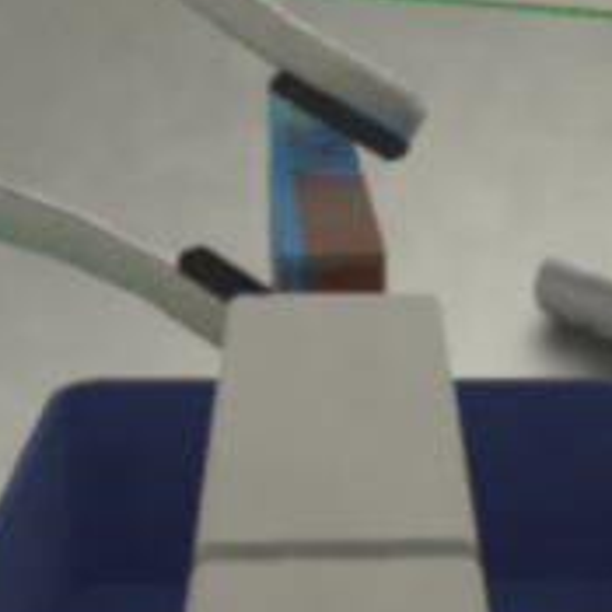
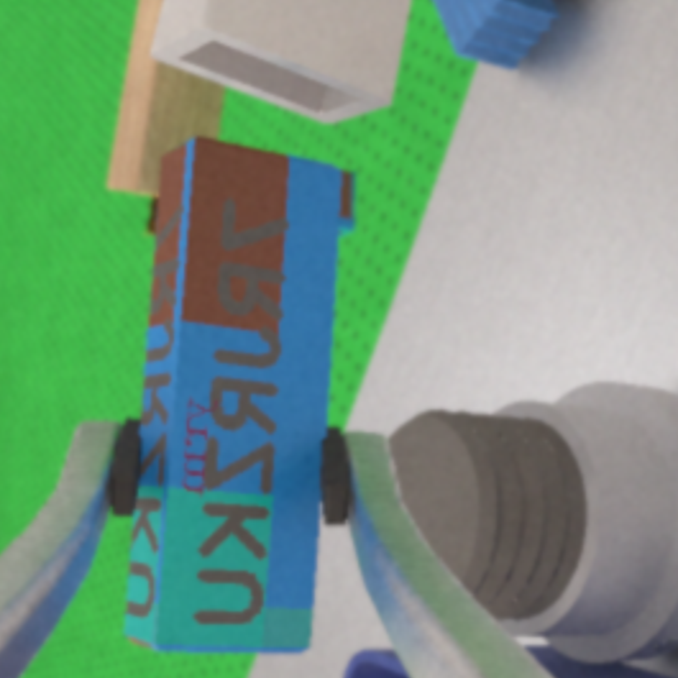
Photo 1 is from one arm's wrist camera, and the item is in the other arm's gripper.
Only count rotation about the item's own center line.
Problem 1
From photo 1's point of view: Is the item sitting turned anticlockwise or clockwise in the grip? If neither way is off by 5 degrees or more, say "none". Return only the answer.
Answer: anticlockwise

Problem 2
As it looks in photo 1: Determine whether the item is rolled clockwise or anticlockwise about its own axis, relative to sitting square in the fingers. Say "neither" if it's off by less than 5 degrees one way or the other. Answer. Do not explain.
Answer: anticlockwise

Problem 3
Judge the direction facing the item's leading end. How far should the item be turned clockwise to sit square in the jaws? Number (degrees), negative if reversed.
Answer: 27.4

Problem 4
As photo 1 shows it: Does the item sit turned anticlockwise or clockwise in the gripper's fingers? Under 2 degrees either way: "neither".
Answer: anticlockwise
